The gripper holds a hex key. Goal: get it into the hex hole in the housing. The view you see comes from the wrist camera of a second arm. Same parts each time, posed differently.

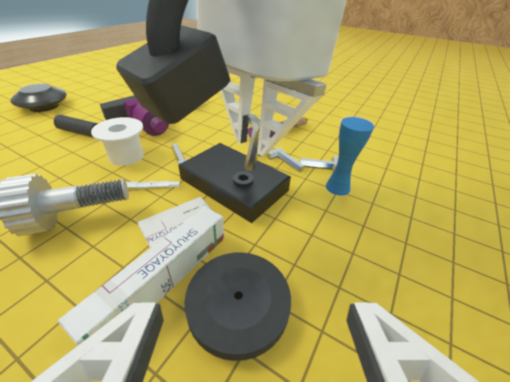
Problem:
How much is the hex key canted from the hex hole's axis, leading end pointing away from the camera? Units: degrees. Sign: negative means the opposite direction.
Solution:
-3

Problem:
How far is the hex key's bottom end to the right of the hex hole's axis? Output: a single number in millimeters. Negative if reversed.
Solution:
4.2
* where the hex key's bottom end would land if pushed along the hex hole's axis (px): [248, 178]
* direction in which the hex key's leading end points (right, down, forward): [-0.22, 0.78, 0.58]
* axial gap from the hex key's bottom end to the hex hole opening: 9.2 mm

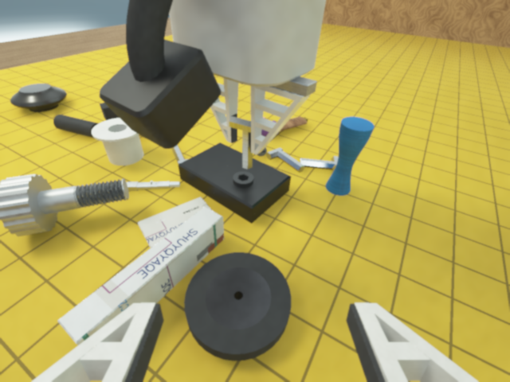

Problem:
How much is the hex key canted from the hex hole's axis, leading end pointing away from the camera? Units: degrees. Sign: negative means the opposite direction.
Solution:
4

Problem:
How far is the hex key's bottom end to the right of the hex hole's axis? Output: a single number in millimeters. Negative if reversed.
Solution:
2.6
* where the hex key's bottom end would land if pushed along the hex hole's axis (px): [246, 177]
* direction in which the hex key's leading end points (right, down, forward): [-0.04, 0.71, 0.70]
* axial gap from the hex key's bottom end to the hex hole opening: 10.4 mm

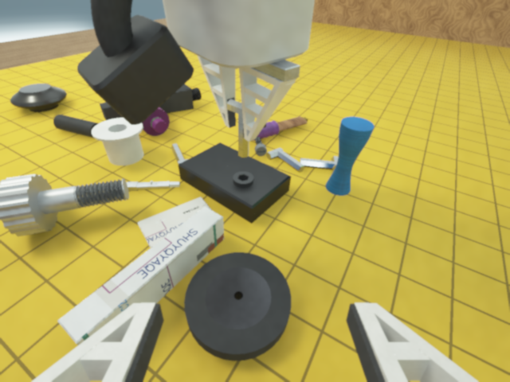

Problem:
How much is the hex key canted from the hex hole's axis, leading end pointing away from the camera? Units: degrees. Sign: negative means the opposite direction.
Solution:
0

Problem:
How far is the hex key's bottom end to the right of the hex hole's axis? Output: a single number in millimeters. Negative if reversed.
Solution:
0.0
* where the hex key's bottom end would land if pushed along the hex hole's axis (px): [243, 177]
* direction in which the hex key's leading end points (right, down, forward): [-0.04, 0.76, 0.65]
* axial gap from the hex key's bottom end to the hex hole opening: 19.8 mm

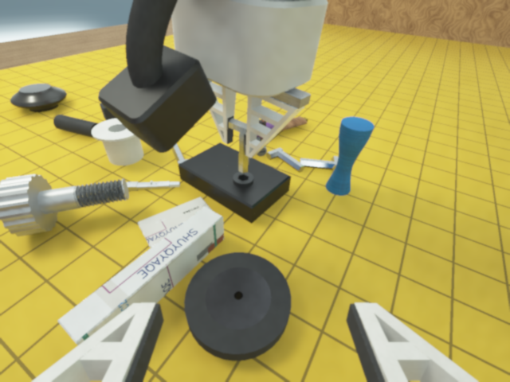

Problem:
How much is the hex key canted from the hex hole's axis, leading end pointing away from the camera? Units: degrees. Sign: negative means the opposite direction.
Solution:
-2

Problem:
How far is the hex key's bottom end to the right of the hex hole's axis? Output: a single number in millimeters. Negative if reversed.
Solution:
0.1
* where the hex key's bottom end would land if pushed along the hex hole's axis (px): [243, 177]
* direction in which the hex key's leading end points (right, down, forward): [-0.05, 0.79, 0.61]
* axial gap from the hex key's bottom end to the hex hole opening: 6.4 mm

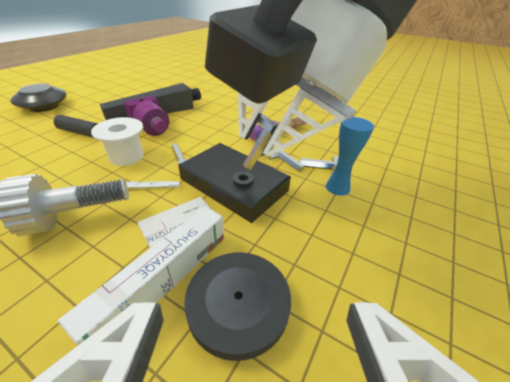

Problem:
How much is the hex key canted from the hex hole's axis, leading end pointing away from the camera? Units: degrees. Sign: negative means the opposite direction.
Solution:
-13

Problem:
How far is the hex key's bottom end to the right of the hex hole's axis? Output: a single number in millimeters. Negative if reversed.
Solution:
2.9
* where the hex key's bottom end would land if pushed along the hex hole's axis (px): [247, 179]
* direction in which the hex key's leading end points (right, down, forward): [-0.49, 0.78, 0.39]
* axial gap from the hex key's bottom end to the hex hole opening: 10.7 mm

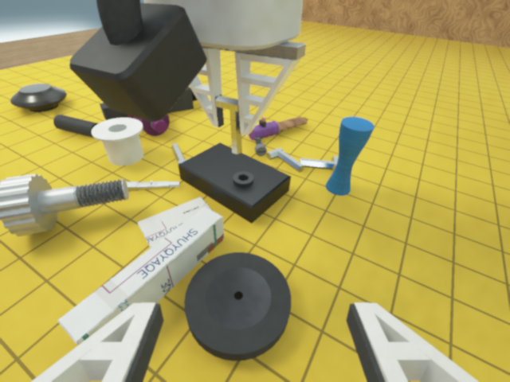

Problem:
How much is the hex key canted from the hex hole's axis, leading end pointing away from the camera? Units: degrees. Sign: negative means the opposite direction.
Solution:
1

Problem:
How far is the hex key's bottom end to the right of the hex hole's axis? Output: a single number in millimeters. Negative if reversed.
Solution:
-4.6
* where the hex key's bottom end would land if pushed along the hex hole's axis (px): [237, 179]
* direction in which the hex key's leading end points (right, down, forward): [-0.01, 0.75, 0.66]
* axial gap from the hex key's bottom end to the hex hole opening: 24.1 mm

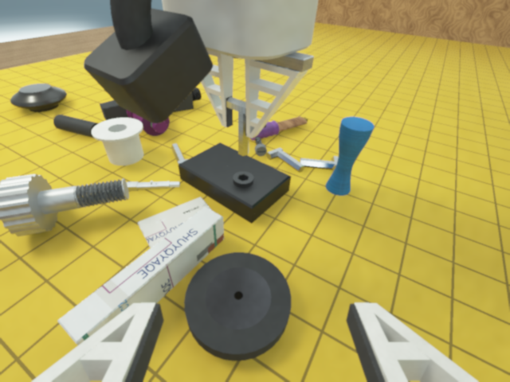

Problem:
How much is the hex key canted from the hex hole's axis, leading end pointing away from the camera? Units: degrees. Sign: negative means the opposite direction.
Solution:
0

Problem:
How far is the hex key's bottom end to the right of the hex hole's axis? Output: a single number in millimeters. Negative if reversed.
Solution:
0.0
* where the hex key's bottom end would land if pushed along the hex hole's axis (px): [243, 177]
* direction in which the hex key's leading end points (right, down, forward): [-0.04, 0.76, 0.64]
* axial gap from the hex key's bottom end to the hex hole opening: 21.4 mm

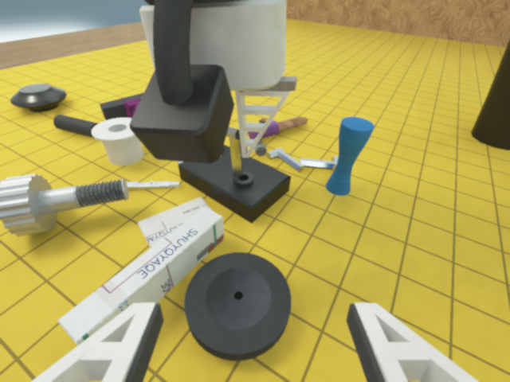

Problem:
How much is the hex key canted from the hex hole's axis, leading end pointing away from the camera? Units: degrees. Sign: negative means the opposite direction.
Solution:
-4

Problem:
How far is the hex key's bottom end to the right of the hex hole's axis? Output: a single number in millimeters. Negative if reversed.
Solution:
-4.0
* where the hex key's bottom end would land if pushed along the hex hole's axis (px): [238, 174]
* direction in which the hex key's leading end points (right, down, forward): [0.05, 0.80, 0.59]
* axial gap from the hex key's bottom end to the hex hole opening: 0.5 mm
